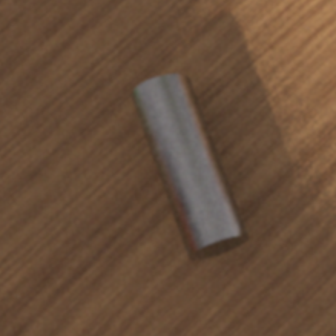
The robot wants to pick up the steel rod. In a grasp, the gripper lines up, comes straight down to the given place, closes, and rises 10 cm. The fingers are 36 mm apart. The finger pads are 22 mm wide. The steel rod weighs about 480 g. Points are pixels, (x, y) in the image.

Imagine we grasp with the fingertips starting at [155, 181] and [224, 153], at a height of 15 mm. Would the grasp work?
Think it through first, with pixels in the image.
Way in: clear.
The fingers overlap it by 15 mm from their tips.
Width at the pads: 29 mm
Once gripped, the pads press on it about 5° from head-on.
Weight: about 480 g
Center of mass: [189, 166], 0 mm horizontally from the middle of where it's gripped
The pads can hold that.
Answer: Yes
